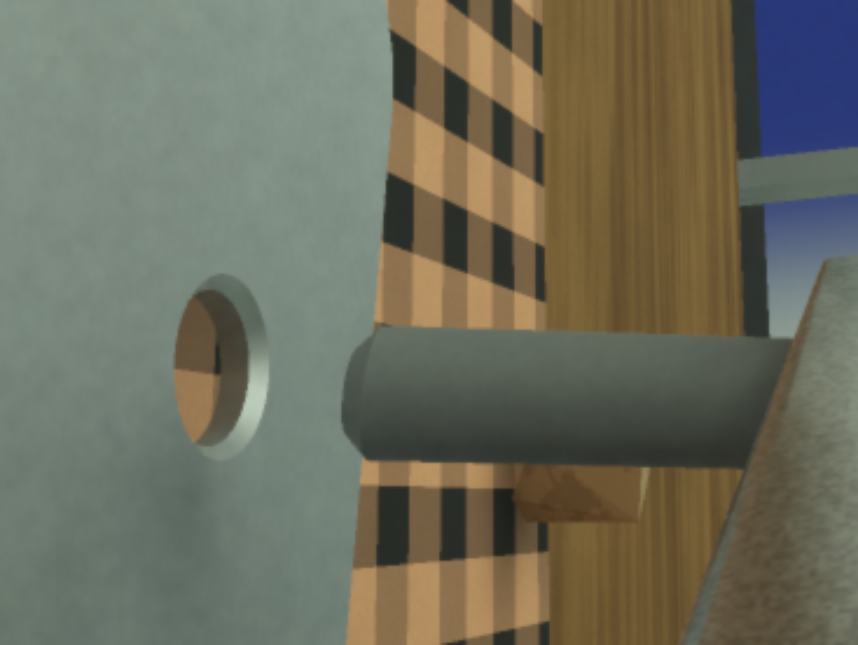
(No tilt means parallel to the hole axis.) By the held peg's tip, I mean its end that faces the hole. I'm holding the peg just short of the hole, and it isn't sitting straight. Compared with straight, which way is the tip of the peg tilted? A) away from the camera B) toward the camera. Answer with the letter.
B
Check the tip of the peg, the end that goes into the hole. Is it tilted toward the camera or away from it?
Toward the camera
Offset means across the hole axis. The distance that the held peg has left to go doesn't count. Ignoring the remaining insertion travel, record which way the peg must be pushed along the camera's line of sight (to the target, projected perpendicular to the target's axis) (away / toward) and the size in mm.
Away, 3.3 mm
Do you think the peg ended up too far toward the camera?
Yes
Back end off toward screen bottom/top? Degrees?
Toward screen bottom, 7.7°
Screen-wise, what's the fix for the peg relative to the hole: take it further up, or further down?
Take it further up on the screen.
